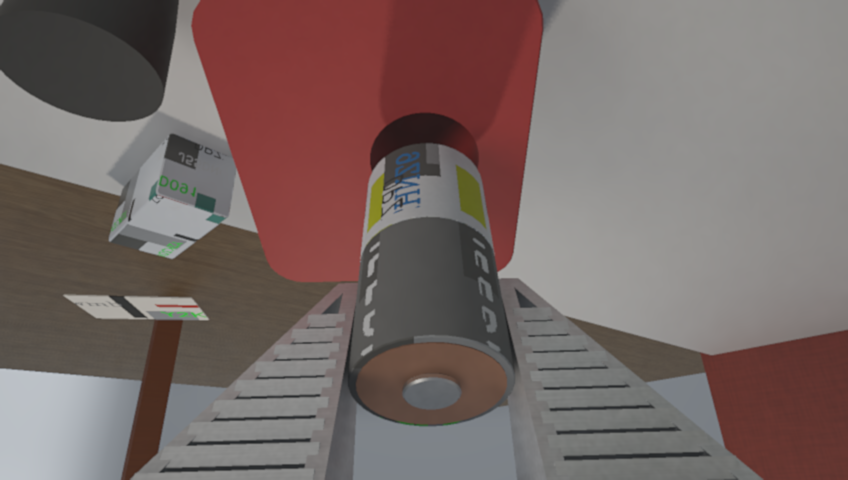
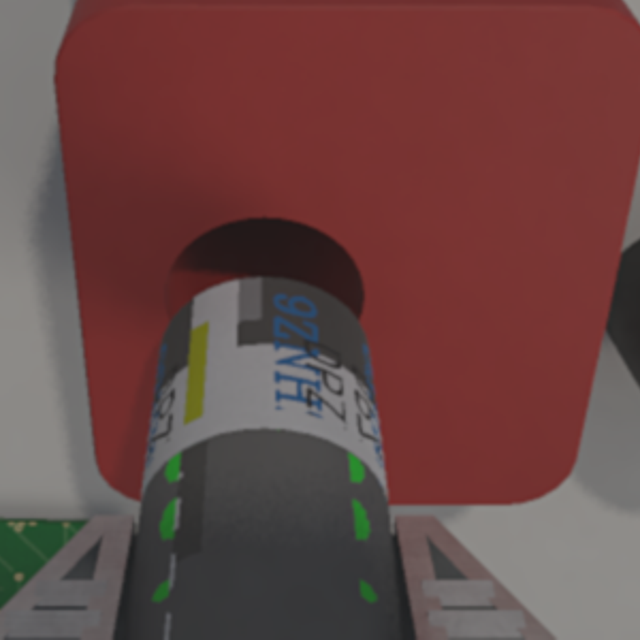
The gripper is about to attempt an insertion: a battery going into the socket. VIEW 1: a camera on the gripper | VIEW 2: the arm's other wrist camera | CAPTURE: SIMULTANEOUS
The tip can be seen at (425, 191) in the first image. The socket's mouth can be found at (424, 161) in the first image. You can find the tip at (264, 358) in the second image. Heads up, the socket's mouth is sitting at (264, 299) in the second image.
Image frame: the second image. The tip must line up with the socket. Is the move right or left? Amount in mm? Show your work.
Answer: Tip at (264, 358), socket at (264, 299)
Gap along the axis ≈ 11.7 mm
Pushed straight in, it lands at (264, 297)
Its miss has a component of 0.0 px left
Scale that way ≈ 7.52 px/mm
Offset = 0.0 / 7.52 = 0.0 mm
Final answer: 0.0 mm
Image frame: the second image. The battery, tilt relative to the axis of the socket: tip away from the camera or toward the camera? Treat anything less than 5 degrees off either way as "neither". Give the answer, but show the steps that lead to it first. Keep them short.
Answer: If it were straight, the battery would be seen about 43° from end-on
It's seen about 43° from end-on
Its rear end leans 43 - 43 = 0°
Final answer: neither
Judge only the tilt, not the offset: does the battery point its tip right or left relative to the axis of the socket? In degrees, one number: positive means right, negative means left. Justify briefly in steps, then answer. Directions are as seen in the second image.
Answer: Tip at (264, 358)
30 mm back along its center line: (264, 566)
If it were straight, that would be at (265, 566)
The difference has a component of 0.7 px left
At about 10.03 px/mm, that's 0.7 / 10.03 = 0.1 mm
Its rear end leans asin(0.1 / 30) = 0° that way
Final answer: 0
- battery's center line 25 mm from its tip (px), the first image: (427, 271)
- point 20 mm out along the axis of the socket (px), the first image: (425, 214)
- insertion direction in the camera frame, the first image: [-0.02, -0.68, 0.73]
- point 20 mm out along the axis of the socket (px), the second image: (264, 409)
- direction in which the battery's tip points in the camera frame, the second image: [0.00, -0.51, 0.86]
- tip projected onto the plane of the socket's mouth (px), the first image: (424, 162)
